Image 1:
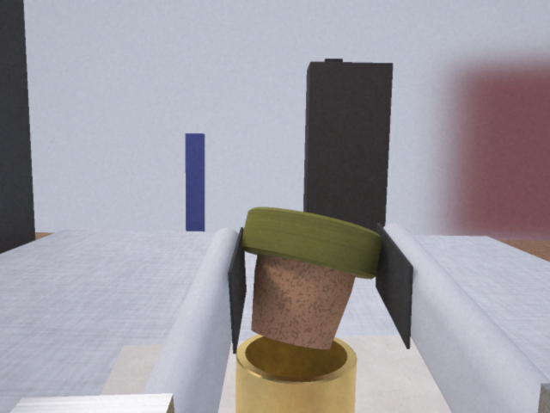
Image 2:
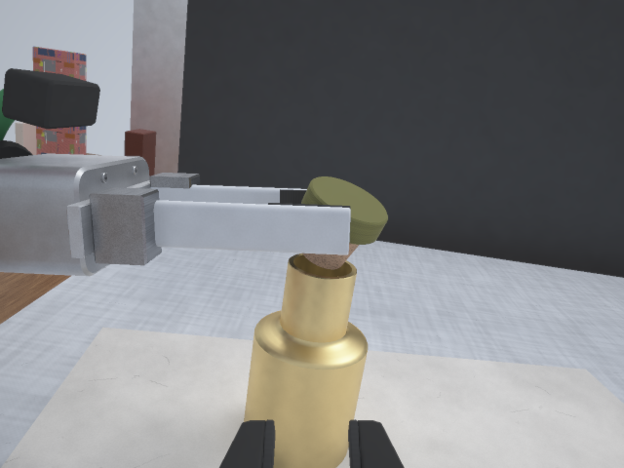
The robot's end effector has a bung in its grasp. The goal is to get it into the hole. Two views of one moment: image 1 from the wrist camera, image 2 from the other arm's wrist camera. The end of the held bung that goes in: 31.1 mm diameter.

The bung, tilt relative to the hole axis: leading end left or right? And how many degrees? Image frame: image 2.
Left, 16 deg

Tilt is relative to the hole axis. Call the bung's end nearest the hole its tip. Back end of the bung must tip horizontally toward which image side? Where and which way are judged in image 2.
Left

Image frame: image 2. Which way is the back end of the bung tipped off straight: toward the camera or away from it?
The back end is tipped toward the camera.

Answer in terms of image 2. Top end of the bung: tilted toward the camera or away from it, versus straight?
Toward

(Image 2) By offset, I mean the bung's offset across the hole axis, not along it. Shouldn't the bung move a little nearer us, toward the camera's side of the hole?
Yes

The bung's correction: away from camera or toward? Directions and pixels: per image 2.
Toward the camera.
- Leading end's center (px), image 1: (290, 338)
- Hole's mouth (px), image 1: (296, 352)
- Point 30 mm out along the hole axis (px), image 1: (298, 258)
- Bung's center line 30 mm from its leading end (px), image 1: (310, 243)
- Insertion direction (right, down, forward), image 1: [-0.02, 0.99, 0.13]
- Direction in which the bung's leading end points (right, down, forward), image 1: [-0.22, 0.96, -0.15]
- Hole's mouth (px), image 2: (322, 264)
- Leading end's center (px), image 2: (321, 254)
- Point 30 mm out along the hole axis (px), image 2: (331, 211)
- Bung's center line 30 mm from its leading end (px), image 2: (344, 208)
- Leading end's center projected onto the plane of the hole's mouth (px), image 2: (320, 263)
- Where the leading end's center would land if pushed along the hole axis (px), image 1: (290, 354)
